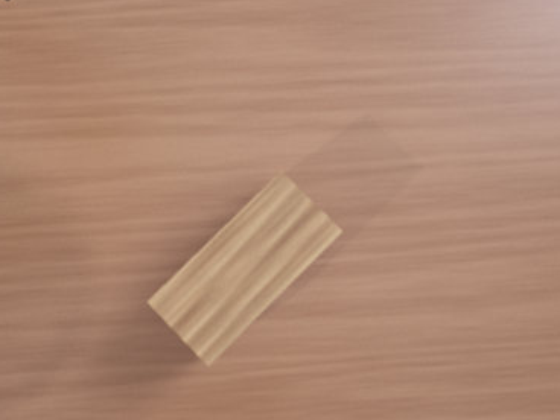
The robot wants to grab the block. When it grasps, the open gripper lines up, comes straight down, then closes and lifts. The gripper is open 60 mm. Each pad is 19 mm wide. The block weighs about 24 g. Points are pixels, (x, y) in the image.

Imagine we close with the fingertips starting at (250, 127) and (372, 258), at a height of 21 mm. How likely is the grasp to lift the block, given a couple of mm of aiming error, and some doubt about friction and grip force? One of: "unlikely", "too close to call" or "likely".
too close to call
